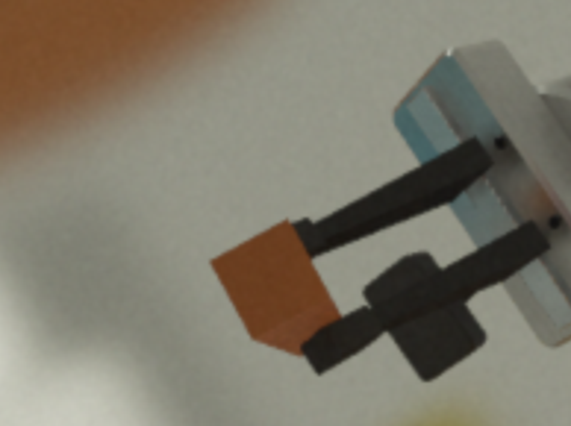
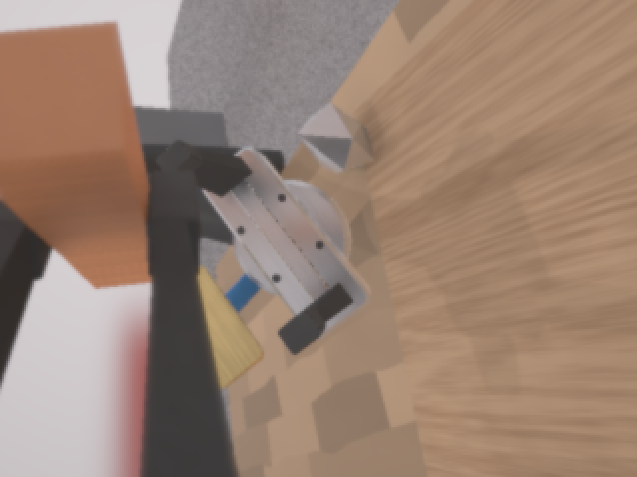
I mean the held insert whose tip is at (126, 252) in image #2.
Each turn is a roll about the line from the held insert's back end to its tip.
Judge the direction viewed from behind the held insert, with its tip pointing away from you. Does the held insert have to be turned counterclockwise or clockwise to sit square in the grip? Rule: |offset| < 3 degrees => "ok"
clockwise
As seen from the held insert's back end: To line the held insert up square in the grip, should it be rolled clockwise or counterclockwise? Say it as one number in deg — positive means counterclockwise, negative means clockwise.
-4.9
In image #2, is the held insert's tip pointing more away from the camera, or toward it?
away
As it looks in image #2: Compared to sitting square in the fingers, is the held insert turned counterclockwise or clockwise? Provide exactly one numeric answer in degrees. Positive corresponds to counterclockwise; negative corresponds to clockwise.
4.9
